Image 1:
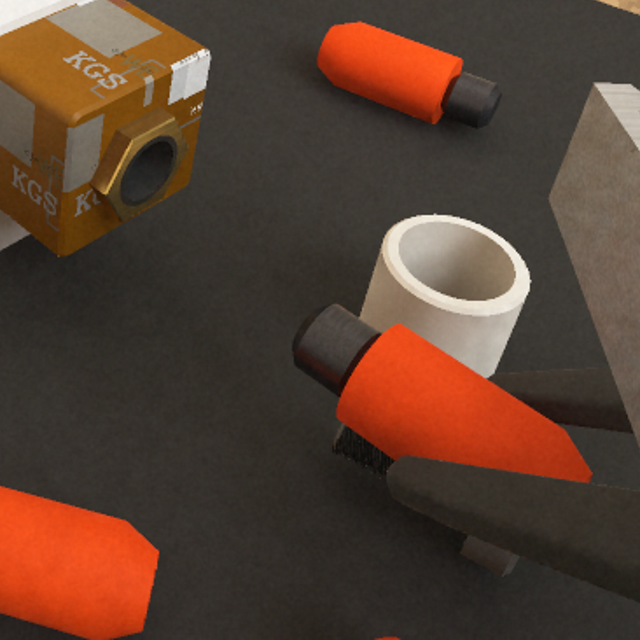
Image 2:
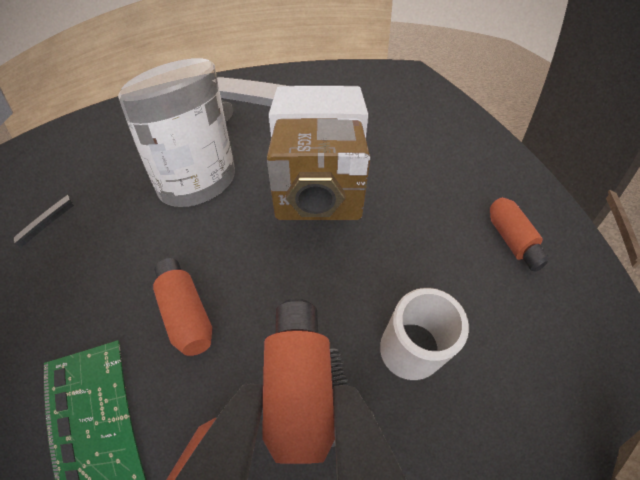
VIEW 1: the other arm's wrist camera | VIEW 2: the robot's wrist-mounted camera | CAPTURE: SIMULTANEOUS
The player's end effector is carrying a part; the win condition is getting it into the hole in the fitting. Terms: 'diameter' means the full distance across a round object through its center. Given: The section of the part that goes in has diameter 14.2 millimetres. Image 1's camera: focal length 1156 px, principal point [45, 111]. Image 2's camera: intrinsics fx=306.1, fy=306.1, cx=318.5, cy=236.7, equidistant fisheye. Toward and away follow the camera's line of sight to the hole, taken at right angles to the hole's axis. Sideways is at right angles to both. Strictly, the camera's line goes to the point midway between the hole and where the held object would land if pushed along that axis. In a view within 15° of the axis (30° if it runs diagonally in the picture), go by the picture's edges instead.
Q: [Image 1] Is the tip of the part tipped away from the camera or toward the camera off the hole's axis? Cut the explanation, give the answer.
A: toward

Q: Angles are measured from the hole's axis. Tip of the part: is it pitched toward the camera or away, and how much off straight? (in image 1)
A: Toward, 2.0°

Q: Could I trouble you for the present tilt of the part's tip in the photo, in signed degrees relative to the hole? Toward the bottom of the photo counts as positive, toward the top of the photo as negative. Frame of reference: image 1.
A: +1.6°

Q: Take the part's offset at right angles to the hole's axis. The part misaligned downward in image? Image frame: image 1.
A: Yes

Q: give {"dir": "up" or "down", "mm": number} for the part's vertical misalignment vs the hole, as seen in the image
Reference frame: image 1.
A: {"dir": "down", "mm": 7.4}

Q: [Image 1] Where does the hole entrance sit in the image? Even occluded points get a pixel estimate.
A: [148, 171]

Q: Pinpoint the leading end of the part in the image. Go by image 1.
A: [308, 329]

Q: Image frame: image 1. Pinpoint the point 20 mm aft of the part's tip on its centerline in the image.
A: [399, 391]

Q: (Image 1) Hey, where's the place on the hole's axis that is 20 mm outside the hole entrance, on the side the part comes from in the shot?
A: [218, 219]

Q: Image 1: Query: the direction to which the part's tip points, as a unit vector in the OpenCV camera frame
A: [-0.70, -0.46, 0.55]

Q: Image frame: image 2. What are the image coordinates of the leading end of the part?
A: [296, 305]

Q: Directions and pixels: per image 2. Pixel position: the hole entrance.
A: [315, 199]

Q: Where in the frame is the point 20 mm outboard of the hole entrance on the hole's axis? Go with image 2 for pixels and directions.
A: [315, 234]

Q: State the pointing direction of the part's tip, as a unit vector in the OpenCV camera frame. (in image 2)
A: [-0.04, -0.77, 0.64]

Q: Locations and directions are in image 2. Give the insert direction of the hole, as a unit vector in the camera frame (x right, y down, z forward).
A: [0.00, -0.76, 0.65]

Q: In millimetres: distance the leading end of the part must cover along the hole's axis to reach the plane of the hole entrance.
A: 48.9 mm

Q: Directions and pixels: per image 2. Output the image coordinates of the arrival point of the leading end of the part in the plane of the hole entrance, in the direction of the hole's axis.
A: [301, 206]

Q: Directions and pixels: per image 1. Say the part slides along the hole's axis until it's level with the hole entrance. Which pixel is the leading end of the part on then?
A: [126, 197]

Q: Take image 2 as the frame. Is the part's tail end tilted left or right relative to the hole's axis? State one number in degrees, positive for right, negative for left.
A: 2.6
